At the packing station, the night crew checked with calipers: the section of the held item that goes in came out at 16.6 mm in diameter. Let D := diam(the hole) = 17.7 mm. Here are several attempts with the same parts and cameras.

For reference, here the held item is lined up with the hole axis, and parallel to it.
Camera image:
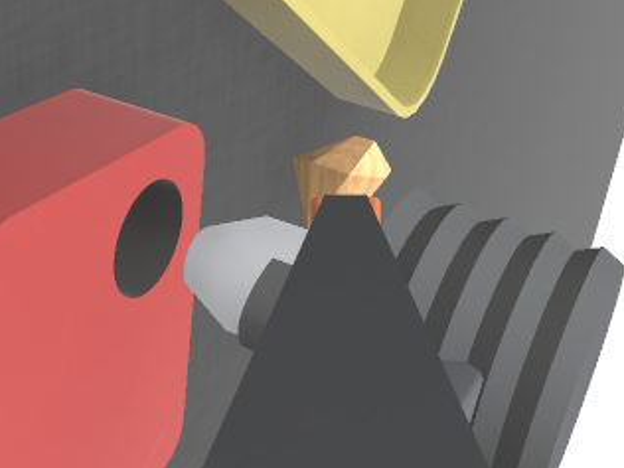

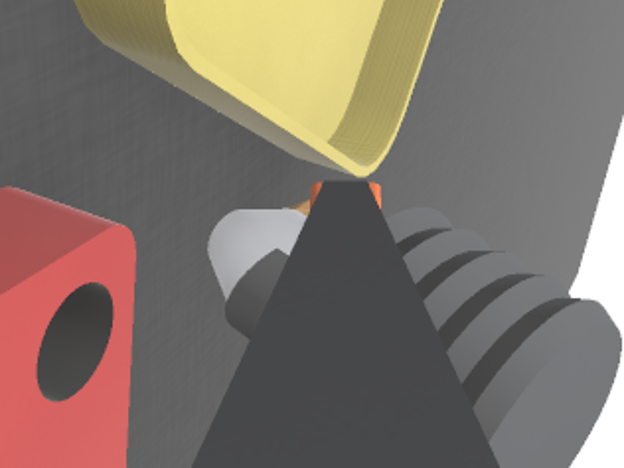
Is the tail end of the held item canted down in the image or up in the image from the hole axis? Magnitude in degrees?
13° down

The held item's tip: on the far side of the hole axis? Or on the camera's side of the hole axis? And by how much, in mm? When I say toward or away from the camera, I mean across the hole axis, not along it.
7.9 mm to the far side

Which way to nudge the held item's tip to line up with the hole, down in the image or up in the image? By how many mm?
21.4 mm down

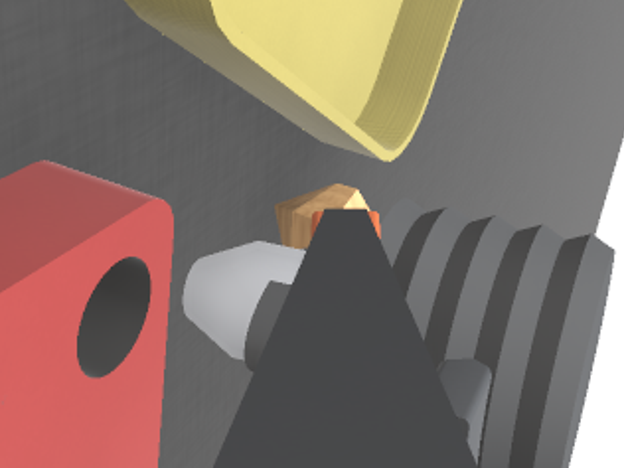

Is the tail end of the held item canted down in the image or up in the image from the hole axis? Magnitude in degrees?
7° up

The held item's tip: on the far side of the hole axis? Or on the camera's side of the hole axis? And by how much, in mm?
5.5 mm to the far side

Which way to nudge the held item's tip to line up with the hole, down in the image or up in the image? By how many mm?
7.8 mm down
